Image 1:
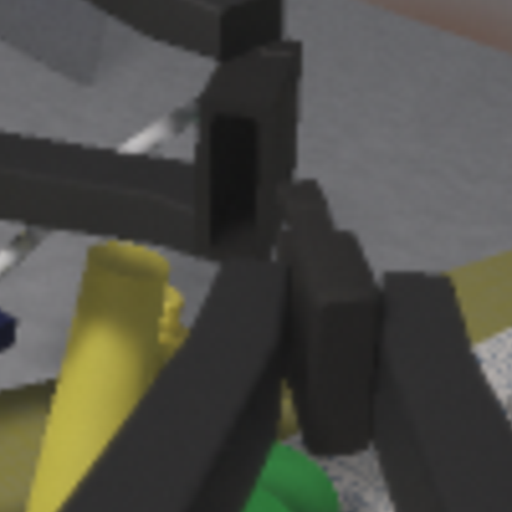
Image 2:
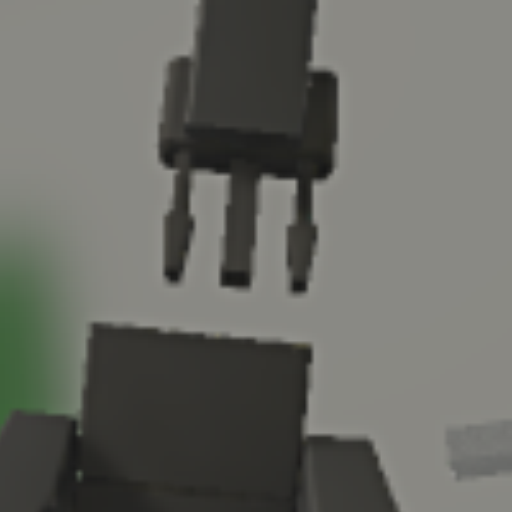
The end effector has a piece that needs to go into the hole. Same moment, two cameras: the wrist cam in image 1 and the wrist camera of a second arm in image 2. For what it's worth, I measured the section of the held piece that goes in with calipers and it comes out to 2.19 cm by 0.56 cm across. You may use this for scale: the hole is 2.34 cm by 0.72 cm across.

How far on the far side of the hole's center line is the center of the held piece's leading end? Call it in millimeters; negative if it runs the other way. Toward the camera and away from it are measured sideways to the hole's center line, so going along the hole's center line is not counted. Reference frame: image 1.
1
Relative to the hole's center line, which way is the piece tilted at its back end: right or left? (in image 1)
Right
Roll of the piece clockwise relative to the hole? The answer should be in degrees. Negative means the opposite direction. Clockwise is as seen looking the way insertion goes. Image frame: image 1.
-1
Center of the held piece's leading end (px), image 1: (295, 240)
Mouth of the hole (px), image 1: (233, 185)
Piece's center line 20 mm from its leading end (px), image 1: (322, 318)
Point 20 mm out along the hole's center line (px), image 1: (203, 255)
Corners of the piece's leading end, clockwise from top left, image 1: (277, 181), (317, 179), (312, 295), (274, 297)
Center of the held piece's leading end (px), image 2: (235, 282)
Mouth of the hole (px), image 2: (202, 334)
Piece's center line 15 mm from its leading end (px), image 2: (243, 185)
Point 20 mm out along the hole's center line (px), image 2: (218, 181)
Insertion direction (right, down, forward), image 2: [-0.10, 0.97, -0.24]
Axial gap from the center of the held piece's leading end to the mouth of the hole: 7 mm
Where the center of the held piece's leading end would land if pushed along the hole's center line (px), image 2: (230, 336)
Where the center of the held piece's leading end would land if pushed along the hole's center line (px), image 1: (302, 214)
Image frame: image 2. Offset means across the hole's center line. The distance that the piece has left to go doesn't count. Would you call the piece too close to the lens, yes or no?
No
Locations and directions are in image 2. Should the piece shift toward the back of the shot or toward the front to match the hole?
Toward the front
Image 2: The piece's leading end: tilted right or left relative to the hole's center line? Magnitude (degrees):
1 deg right
